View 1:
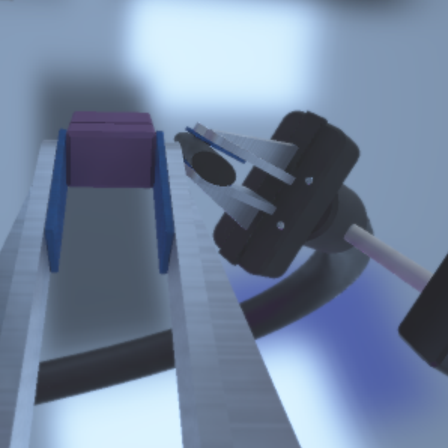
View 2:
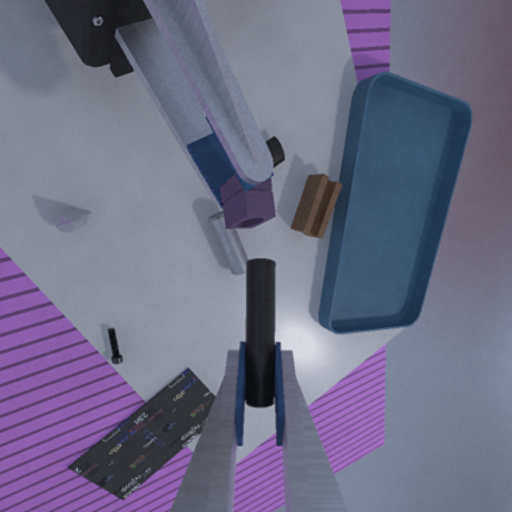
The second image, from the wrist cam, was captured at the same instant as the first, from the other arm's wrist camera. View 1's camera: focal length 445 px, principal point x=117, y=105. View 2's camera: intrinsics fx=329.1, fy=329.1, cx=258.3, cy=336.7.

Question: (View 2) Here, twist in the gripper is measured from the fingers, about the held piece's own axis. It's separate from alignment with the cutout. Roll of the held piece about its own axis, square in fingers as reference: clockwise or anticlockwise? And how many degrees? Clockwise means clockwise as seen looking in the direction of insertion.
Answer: 0 degrees
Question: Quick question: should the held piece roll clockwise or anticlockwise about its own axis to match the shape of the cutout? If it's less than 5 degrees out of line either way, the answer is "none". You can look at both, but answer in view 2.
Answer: Clockwise
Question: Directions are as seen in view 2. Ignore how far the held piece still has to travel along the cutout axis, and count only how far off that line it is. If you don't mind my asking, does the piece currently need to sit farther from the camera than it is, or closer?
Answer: farther
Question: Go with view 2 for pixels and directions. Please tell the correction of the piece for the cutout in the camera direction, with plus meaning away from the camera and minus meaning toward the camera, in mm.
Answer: +50 mm
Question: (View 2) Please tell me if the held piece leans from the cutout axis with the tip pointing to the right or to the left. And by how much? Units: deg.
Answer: 8 degrees right
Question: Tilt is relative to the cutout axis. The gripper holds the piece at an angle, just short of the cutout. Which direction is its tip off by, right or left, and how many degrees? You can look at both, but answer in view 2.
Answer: Right, 8 degrees
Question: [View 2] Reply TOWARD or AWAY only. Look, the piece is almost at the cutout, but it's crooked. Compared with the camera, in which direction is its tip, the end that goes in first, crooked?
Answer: AWAY
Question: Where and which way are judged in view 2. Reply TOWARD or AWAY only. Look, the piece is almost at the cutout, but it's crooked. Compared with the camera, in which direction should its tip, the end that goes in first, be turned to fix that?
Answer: TOWARD
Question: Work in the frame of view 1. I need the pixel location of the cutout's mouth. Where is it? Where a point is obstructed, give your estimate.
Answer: x=111, y=136
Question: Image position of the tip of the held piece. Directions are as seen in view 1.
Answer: x=213, y=168
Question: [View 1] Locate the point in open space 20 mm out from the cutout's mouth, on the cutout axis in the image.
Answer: x=111, y=121
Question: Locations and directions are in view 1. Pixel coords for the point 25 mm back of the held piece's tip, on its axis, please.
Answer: x=202, y=157
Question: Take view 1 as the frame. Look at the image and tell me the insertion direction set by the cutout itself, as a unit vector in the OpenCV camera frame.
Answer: [0.01, 0.25, -0.97]
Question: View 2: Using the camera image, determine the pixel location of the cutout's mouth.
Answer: x=249, y=222
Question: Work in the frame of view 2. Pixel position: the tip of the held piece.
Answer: x=260, y=263
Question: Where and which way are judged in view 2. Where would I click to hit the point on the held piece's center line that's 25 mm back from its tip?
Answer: x=260, y=322
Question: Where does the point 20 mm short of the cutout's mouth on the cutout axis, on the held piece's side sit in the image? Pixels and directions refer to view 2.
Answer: x=254, y=259
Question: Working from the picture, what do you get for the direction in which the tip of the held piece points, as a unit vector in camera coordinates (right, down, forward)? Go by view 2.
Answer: [0.01, -1.00, -0.04]
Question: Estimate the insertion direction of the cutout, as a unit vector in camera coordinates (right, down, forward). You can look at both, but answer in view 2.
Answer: [-0.13, -0.98, -0.13]
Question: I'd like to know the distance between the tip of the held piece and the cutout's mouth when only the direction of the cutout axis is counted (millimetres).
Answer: 27
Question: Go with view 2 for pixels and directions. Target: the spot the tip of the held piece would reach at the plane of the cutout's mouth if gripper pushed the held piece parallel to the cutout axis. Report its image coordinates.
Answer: x=252, y=196
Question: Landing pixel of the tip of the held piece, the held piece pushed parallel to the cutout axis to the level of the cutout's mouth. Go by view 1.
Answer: x=229, y=196
